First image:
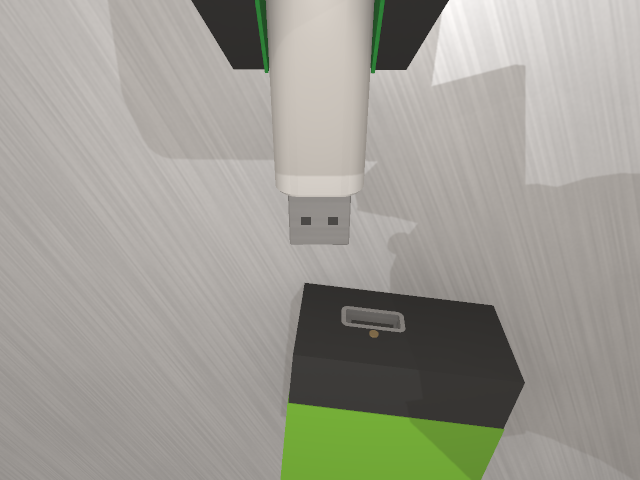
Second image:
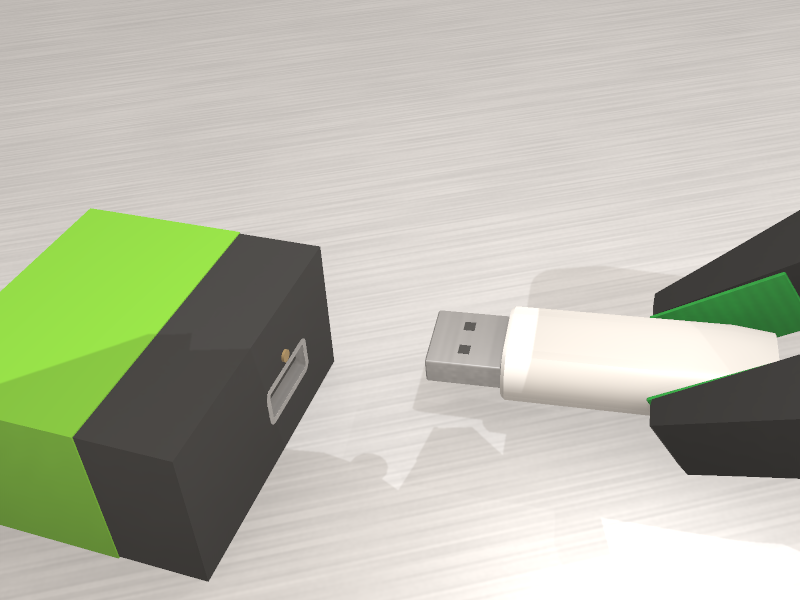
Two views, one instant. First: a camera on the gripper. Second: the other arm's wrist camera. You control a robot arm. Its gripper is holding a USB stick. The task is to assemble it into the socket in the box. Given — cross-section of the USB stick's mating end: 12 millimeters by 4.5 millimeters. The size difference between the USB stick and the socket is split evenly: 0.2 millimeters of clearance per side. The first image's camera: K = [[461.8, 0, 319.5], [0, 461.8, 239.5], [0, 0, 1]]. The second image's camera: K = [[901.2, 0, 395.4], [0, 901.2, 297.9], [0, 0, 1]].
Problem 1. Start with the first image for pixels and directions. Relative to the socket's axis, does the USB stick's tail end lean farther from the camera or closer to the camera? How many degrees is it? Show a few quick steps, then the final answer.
Tip at (319, 239)
30 mm back along its center line: (319, 91)
If it were straight, that would be at (336, 91)
The difference has a component of 1.6 px closer to the camera
At about 1.48 px/mm, that's 1.6 / 1.48 = 1.1 mm
Its tail end leans asin(1.1 / 30) = 2° that way, so its tip points farther from the camera
Final answer: 2° closer

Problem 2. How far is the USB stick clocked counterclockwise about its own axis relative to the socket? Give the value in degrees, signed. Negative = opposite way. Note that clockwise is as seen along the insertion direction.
4

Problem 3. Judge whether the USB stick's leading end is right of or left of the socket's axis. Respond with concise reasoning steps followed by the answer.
Tip at (319, 239), socket at (372, 318)
Gap along the axis ≈ 19.2 mm
Pushed straight in, it lands at (311, 311)
Its miss has a component of 62.2 px left
Scale that way ≈ 4.4 px/mm
Offset = 62.2 / 4.4 = 14.1 mm
Final answer: Left

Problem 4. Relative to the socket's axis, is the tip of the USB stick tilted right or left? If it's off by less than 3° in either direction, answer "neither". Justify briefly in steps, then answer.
Tip at (319, 239)
30 mm back along its center line: (319, 91)
If it were straight, that would be at (336, 91)
The difference has a component of 15.8 px left
At about 5.76 px/mm, that's 15.8 / 5.76 = 2.7 mm
Its tail end leans asin(2.7 / 30) = 5° that way, so its tip points right
Final answer: Right
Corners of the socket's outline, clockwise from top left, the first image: (346, 308), (399, 315), (400, 329), (345, 322)
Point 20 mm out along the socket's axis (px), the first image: (388, 244)
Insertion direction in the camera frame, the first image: [-0.10, 0.85, 0.51]
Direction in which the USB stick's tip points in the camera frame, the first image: [0.00, 0.85, 0.53]
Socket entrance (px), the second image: (288, 380)
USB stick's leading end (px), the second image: (432, 344)
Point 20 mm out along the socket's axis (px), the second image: (410, 405)
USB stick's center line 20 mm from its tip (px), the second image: (558, 356)
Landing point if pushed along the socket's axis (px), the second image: (322, 324)
